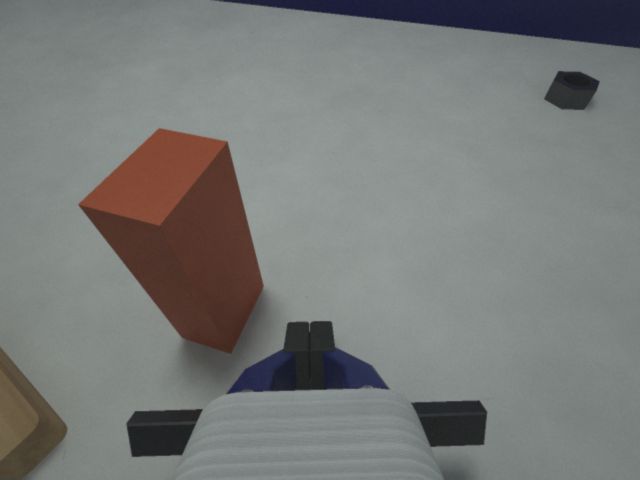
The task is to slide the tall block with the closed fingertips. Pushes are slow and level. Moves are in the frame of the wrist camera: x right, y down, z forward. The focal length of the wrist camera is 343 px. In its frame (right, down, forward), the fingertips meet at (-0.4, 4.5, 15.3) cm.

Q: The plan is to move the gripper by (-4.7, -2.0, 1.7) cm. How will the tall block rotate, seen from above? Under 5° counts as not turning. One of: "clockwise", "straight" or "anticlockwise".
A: anticlockwise

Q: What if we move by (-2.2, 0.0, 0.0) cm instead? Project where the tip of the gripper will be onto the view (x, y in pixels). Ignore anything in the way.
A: (260, 339)

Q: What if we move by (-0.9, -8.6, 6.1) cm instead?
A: (298, 173)

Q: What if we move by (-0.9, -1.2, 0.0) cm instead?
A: (290, 312)
